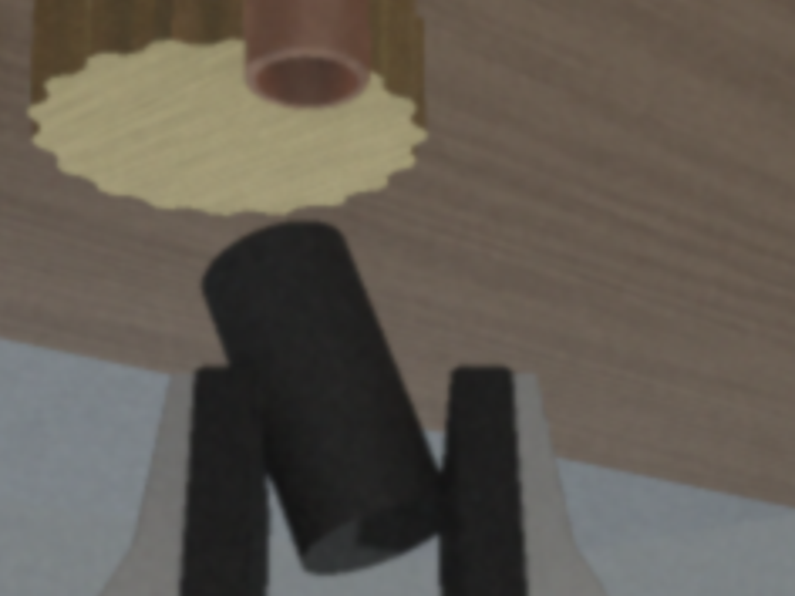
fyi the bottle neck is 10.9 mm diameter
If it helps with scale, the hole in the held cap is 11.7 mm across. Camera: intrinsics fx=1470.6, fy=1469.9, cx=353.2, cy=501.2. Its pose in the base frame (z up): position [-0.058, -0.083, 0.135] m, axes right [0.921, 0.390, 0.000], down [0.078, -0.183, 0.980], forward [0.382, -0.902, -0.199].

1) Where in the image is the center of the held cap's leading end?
x=273, y=264

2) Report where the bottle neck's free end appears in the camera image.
x=306, y=81

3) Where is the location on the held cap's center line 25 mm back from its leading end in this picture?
x=361, y=492

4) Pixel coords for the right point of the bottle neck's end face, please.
x=369, y=83

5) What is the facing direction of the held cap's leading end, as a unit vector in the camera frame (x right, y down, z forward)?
[-0.34, -0.88, 0.34]

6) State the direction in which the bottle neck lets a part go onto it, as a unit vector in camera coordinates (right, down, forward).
[0.00, -0.98, 0.20]

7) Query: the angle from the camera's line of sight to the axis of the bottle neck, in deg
62.6°

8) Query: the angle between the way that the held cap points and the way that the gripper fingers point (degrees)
21.9°

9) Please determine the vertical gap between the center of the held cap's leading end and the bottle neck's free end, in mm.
10.2 mm

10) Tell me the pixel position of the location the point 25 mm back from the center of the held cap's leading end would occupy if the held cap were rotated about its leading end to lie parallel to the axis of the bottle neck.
x=270, y=519

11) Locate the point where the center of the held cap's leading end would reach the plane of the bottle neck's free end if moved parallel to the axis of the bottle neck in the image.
x=274, y=165

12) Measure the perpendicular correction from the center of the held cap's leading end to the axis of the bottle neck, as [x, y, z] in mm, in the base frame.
[-3.3, 17.2, 0.0]

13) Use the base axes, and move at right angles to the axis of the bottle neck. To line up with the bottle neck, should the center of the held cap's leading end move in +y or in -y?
+y

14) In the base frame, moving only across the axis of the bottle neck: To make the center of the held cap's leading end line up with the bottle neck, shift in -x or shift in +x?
-x

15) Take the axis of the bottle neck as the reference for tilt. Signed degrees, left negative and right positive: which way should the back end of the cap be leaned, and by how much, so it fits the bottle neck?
-19.2°

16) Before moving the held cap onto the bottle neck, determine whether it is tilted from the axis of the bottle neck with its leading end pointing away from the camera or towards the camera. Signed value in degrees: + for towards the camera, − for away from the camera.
-10.6

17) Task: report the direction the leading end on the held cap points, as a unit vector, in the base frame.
[-0.25, -0.28, -0.93]

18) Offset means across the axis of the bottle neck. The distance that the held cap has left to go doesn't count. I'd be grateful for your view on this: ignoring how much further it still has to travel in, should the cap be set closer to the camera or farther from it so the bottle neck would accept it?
closer

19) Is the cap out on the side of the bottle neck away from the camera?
Yes

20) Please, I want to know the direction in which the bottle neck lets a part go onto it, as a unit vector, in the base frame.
[0.00, 0.00, -1.00]

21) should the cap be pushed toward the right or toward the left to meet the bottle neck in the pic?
toward the right

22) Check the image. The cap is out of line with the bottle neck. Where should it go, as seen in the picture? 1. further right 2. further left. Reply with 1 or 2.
1
